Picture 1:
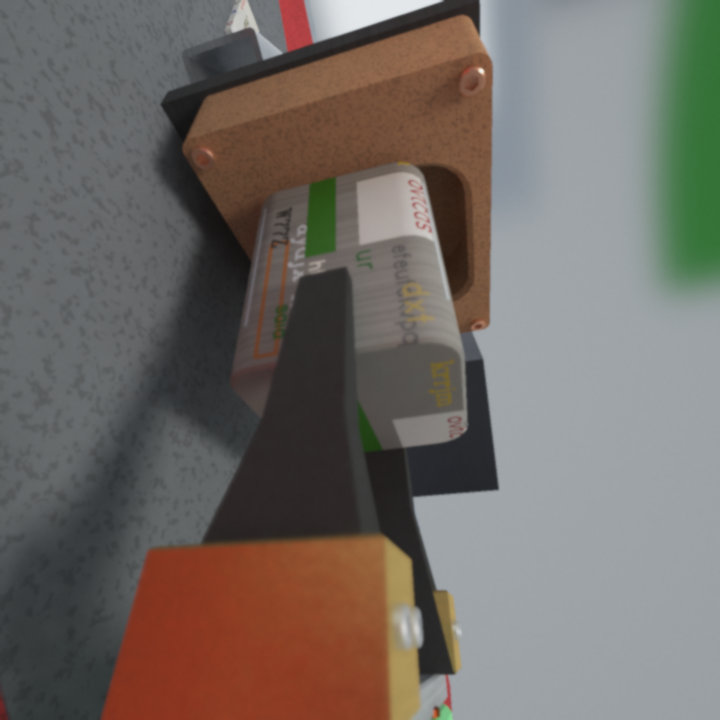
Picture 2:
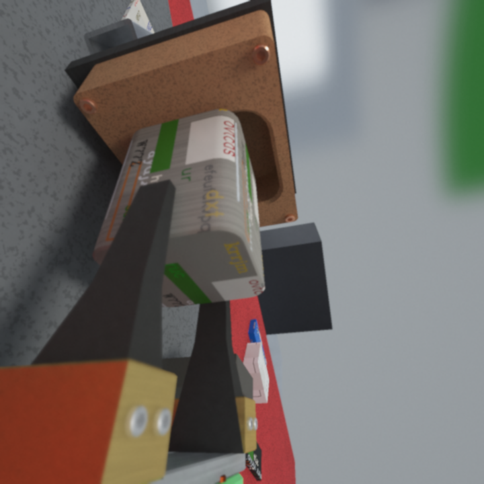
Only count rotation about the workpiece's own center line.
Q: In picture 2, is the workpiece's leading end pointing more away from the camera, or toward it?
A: Away
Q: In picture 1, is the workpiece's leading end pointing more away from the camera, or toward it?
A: Away
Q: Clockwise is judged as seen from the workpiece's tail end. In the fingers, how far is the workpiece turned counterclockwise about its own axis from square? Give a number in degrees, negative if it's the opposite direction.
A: -2
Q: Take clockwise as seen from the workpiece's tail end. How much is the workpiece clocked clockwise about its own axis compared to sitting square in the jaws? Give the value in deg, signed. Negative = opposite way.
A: 2
